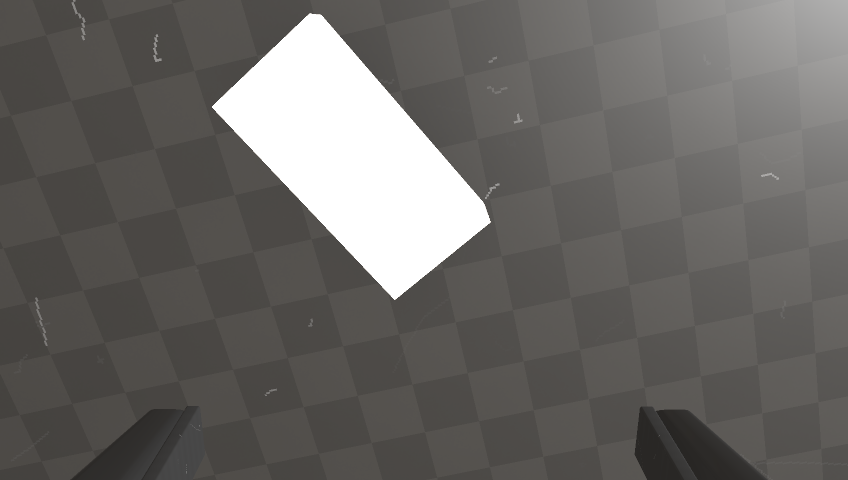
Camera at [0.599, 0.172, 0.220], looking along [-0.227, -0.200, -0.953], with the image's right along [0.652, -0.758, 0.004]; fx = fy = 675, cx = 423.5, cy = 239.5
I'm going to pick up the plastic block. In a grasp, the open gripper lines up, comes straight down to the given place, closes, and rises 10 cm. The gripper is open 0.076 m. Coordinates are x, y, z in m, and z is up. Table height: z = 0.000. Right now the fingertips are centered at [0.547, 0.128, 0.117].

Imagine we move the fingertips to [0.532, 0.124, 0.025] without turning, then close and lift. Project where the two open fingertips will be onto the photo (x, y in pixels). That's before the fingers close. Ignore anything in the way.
[273, 300] and [518, 300]

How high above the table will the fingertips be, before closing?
0.025 m

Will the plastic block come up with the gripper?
No.

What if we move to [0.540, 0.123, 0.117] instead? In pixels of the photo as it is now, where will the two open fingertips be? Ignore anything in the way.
[199, 472] and [622, 472]

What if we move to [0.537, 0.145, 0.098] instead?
[131, 363] and [510, 364]

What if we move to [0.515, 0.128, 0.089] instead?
[157, 454] and [495, 455]

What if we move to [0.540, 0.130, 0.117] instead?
[169, 448] and [598, 449]

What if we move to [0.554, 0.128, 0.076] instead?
[274, 310] and [602, 310]
